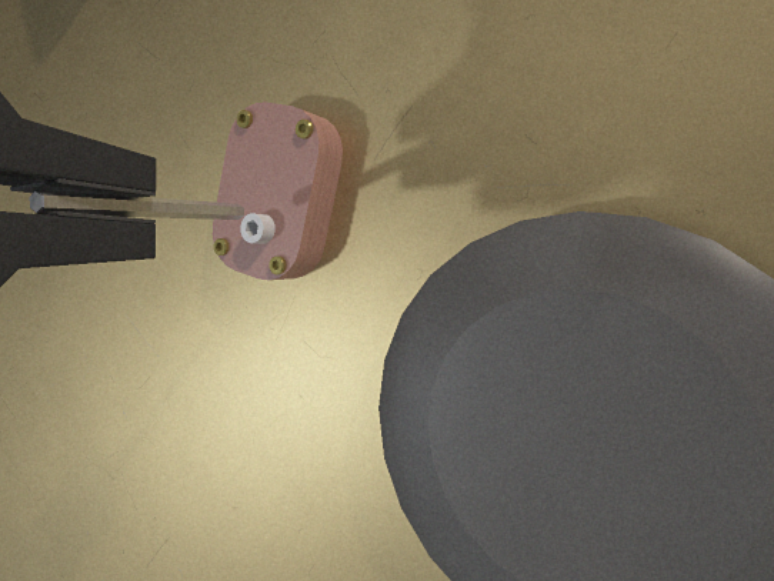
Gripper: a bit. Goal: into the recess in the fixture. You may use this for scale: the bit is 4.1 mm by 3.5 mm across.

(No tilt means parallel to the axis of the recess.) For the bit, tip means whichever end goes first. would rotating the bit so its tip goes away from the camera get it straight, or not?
no
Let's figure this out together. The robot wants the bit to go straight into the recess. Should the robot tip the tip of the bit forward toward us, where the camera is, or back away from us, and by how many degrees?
Forward toward us, 5 degrees.
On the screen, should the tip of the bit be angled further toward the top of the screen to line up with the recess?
No
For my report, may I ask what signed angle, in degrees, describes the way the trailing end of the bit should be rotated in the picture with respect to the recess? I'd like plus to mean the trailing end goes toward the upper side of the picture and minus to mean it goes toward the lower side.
+2°
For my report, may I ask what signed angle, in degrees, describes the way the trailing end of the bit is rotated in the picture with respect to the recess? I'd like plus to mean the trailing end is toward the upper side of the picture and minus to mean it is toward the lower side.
-2°
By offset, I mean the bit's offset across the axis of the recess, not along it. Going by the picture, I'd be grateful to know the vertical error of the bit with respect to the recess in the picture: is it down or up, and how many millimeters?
Up, 4.0 mm
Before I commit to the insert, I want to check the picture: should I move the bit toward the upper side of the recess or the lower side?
Move it toward the lower side in the picture.
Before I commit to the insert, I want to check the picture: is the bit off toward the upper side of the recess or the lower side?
It's off toward the upper side in the picture.
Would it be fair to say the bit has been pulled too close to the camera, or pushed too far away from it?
pulled
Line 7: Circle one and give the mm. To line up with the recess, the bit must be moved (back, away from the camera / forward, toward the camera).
Back, away from the camera, 2.3 mm
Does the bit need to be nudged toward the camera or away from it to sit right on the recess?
Away from it
